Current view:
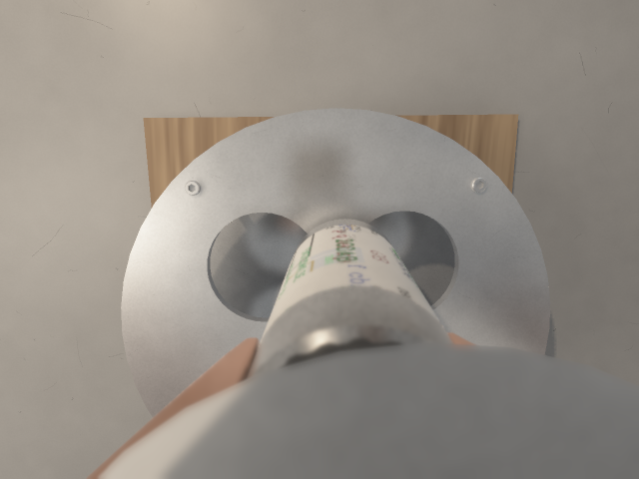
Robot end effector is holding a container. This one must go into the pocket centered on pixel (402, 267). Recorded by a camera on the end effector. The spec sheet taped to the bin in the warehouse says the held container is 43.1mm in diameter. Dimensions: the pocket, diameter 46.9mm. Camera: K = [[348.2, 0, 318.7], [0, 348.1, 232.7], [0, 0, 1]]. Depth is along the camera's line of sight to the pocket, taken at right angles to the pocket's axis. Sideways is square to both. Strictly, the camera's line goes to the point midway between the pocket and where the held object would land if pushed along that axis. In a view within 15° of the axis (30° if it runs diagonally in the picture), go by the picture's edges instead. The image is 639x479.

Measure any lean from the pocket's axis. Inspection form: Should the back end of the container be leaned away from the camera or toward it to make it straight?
The back end should be leaned 2° toward the camera.
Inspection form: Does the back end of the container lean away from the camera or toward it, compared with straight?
The back end leans 2° away from the camera.
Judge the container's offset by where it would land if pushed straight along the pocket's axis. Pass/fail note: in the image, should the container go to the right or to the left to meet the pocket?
To the right
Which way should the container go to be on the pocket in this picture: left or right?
right
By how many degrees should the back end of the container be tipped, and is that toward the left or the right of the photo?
4°, toward the right.
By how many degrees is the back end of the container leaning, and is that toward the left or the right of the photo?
4°, toward the left.
